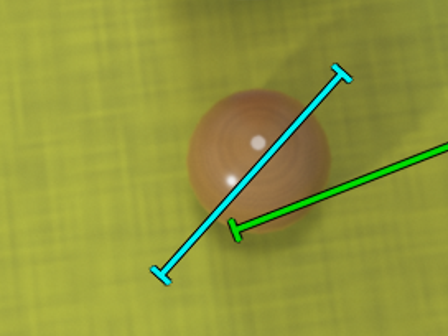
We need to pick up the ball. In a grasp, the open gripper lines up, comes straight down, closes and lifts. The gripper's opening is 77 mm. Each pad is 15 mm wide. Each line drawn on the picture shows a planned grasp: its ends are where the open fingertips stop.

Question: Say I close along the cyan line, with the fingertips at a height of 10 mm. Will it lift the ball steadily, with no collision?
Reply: Yes
